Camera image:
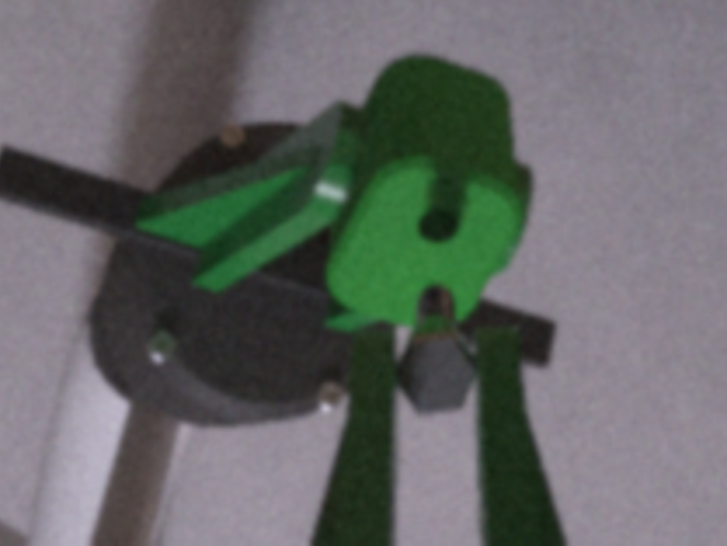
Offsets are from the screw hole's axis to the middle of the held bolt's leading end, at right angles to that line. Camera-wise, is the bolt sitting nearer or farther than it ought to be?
farther
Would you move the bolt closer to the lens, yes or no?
Yes
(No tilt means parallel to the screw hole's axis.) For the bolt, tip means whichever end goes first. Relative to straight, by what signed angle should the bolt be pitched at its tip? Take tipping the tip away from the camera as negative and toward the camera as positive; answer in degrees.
+31.7°
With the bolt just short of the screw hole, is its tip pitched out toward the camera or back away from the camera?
Back away from the camera
